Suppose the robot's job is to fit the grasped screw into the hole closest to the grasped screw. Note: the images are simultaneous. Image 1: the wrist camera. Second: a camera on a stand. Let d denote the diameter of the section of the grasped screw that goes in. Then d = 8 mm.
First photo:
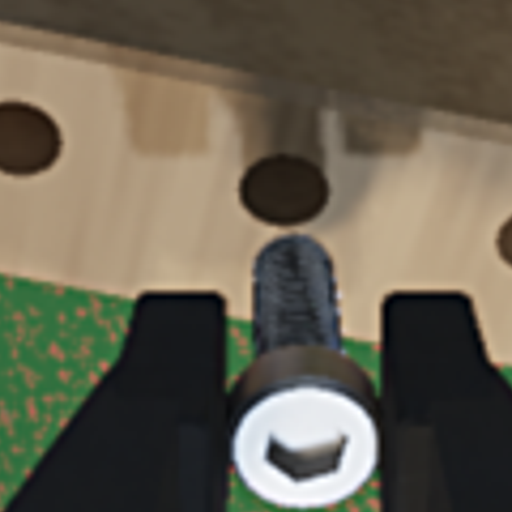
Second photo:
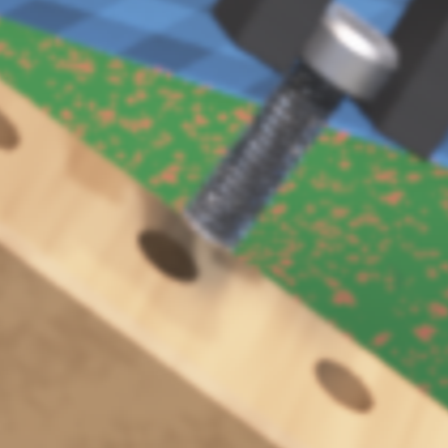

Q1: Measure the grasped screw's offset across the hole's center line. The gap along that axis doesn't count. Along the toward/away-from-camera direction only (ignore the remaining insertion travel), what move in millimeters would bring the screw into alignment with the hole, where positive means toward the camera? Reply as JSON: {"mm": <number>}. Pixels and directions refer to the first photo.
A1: {"mm": 3}
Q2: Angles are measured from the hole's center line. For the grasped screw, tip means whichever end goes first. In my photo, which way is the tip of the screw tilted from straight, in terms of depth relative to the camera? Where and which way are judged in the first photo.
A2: Away from the camera
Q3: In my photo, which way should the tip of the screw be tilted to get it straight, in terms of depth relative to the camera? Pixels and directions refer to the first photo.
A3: Toward the camera
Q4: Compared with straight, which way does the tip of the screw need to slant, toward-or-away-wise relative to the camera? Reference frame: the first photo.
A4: Toward the camera
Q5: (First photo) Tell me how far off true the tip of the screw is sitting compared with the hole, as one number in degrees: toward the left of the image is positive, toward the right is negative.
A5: 2°
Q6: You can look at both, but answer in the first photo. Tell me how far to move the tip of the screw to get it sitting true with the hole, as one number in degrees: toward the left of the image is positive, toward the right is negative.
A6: -2°
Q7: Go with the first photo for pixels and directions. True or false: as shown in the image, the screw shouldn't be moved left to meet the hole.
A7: False
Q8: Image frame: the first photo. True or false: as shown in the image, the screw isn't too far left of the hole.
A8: True
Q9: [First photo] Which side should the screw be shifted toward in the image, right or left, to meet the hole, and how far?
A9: Left, 1 mm
